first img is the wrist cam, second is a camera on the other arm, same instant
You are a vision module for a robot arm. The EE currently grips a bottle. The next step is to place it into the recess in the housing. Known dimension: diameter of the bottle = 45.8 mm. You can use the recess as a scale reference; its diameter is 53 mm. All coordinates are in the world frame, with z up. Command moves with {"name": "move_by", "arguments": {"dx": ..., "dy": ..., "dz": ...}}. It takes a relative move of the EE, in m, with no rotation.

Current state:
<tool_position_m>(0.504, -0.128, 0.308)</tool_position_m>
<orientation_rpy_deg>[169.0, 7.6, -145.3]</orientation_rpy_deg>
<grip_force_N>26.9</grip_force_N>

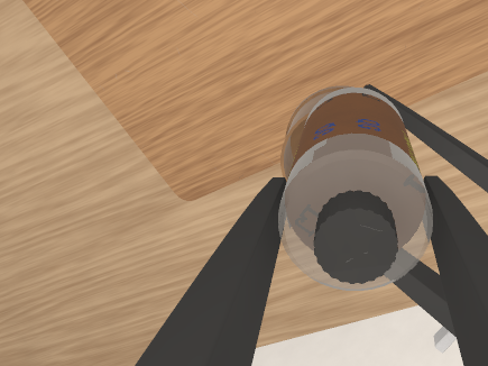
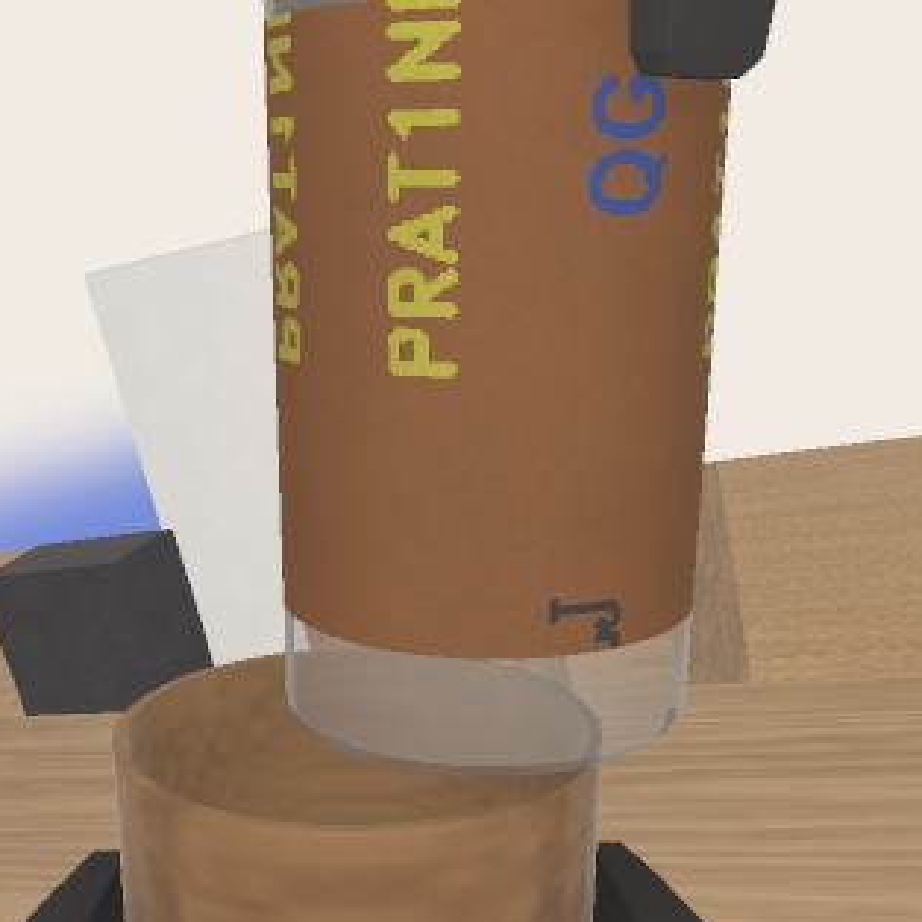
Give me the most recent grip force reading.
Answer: 26.9 N
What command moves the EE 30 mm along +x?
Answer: {"name": "move_by", "arguments": {"dx": 0.030, "dy": 0.000, "dz": 0.000}}
